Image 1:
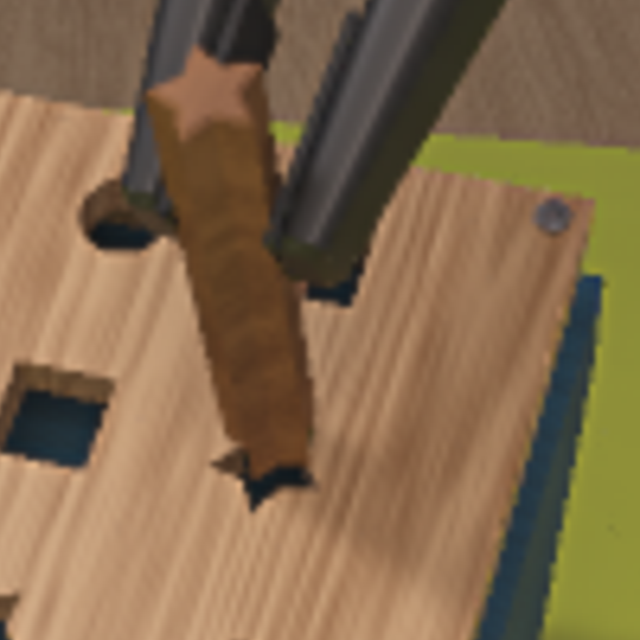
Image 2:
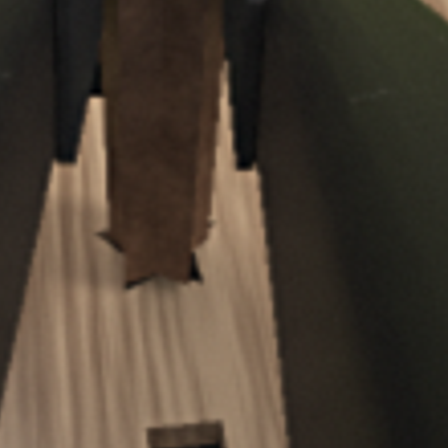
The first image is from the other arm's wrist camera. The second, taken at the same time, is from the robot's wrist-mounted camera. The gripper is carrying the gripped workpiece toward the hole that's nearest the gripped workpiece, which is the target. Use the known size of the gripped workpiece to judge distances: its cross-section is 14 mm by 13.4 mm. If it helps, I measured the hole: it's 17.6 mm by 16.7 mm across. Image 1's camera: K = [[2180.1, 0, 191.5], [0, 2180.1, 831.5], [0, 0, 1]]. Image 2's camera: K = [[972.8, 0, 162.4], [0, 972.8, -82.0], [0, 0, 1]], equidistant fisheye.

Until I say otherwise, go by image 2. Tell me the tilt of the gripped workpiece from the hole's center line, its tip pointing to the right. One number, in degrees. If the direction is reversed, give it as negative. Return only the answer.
-1
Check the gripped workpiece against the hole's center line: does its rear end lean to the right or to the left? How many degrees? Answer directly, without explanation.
right, 1°
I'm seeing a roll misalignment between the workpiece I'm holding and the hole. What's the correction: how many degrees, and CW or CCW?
8° CCW
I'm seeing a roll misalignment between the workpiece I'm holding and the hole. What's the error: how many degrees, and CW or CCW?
8° CW
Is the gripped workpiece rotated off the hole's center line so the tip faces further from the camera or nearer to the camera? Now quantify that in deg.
nearer, 1°
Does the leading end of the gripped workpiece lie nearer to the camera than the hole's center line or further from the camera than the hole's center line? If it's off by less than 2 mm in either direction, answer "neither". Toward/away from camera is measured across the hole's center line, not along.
nearer
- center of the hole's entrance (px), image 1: [268, 461]
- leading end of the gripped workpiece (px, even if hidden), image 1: [274, 441]
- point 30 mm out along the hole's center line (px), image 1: [252, 344]
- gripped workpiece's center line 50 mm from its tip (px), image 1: [234, 235]
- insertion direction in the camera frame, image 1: [0.11, 0.36, 0.92]
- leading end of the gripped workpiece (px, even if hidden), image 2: [157, 252]
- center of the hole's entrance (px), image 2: [158, 243]
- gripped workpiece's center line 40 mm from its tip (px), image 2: [162, 41]
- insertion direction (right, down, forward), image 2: [0.01, 0.80, 0.60]
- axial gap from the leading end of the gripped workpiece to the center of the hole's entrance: 1.5 mm
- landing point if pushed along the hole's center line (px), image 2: [158, 258]
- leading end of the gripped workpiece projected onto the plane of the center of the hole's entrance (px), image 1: [275, 446]
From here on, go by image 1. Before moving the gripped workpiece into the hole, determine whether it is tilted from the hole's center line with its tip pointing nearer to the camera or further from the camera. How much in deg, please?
further, 1°
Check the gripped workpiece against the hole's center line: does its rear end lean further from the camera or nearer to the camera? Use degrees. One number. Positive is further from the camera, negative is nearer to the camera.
-1
